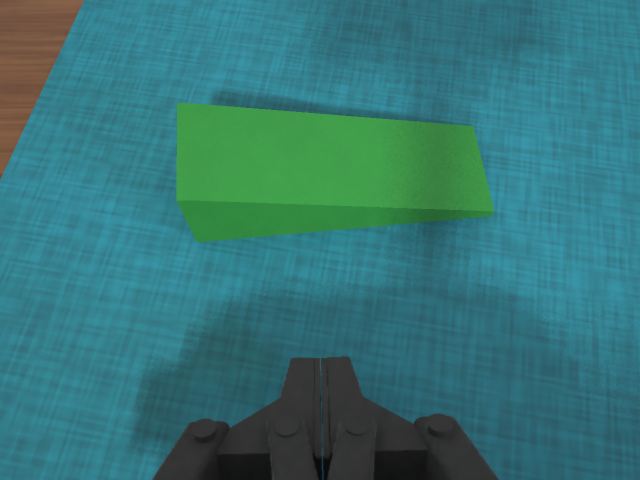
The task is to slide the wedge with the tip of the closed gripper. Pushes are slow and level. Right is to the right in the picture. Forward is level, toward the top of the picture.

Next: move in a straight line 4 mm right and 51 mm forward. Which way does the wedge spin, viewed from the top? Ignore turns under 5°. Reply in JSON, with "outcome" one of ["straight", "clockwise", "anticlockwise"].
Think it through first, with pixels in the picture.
The push goes from [320, 378] to [334, 181].
In the picture, it goes mostly up.
The center of mass is at [301, 172]. Projected to the push's height, it's at [301, 164].
The push's line passes right of the center of mass.
Pushing up, right of the center of mass, turns it counterclockwise.
Answer: {"outcome": "anticlockwise"}

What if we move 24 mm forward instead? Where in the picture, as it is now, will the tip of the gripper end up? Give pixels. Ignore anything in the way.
[320, 277]

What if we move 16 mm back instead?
[320, 452]

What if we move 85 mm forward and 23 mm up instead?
[320, 15]
